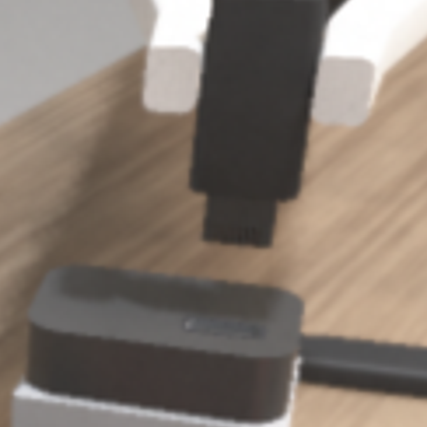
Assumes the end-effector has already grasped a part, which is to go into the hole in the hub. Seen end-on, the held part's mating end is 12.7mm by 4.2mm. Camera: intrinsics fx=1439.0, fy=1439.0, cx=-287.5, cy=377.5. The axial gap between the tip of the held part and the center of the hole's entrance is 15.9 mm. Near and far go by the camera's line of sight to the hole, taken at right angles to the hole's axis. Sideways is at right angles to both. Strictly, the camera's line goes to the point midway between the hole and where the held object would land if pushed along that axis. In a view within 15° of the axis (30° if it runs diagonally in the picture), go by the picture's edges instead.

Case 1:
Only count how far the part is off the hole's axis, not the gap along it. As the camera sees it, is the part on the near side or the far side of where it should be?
the far side
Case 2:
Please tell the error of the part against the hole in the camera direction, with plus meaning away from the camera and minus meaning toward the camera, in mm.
+5 mm
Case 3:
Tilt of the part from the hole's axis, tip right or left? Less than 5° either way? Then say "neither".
neither
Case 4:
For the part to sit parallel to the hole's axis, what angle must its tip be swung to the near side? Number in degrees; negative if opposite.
0
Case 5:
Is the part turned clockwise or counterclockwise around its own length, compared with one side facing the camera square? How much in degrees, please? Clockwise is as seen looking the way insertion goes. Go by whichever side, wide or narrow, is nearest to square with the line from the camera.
3° clockwise
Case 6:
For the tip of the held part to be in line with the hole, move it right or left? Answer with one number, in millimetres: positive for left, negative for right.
0
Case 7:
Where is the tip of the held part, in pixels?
(236, 242)
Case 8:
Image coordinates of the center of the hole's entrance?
(223, 328)
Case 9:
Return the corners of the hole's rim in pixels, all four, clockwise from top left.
(189, 318), (261, 327), (259, 338), (185, 328)
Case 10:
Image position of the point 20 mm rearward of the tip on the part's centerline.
(250, 140)
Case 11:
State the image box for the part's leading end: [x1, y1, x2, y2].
[200, 234, 273, 250]
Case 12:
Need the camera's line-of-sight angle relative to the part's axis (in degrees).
67
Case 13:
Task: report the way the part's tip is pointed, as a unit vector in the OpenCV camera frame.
[0.05, 0.88, 0.48]
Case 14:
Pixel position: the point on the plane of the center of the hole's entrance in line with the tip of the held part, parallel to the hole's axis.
(226, 317)
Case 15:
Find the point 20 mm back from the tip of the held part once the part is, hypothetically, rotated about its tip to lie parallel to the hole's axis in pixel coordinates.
(250, 140)
